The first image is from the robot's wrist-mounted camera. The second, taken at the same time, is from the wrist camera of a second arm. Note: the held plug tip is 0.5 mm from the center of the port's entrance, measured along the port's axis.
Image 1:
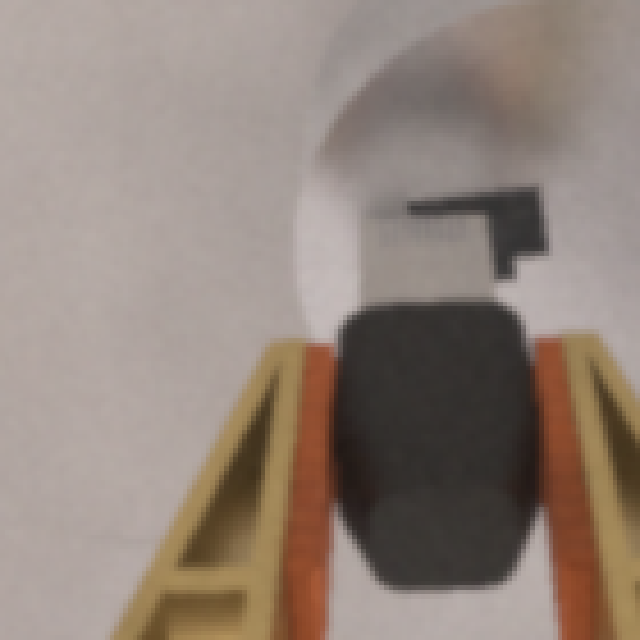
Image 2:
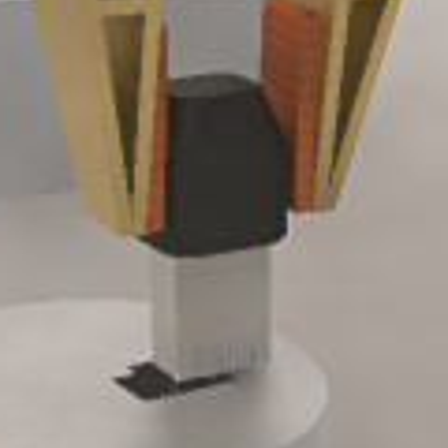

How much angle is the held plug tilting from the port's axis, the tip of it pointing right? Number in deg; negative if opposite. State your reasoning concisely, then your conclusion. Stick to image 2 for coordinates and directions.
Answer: Tip at (212, 364)
30 mm back along its center line: (206, 103)
If it were straight, that would be at (218, 105)
The difference has a component of 11.9 px left
At about 9.33 px/mm, that's 11.9 / 9.33 = 1.3 mm
Its rear end leans asin(1.3 / 30) = 2° that way, so its tip points right
=> 2
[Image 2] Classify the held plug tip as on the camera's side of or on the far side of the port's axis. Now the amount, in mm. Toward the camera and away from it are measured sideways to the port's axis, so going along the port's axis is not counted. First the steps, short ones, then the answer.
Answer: Image 2: tip at (212, 364), port at (175, 379)
Image 1: tip at (422, 246), port at (478, 228)
Let g be the gap along the axis, d the offset away from image 2's camera, and s the offset to the right in image 2
s ≈ 4.1 mm
In image 2 it looks 1.8 mm out along the axis: 0.92 g + 0.39 d = 1.8
In image 1 it looks -5.3 mm across the axis (right is positive): -0.51 d - 0.86 s = -5.3
Solving: g = 0.5 mm, d = 3.5 mm
=> 3.5 mm to the far side
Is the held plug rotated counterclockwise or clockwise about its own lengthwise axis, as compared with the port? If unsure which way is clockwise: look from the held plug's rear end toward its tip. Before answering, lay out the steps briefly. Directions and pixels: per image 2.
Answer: Across its tip, its midline runs from (165, 373) to (257, 355)
Matched to the port, that would run from (168, 375) to (255, 353)
So it's rolled about 6° clockwise
=> Clockwise
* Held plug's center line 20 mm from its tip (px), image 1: (435, 411)
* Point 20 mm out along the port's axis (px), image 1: (495, 380)
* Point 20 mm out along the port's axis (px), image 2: (177, 208)
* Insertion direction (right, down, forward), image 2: [-0.03, 0.92, 0.39]
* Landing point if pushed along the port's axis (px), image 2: (212, 368)
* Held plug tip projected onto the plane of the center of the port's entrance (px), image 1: (422, 242)
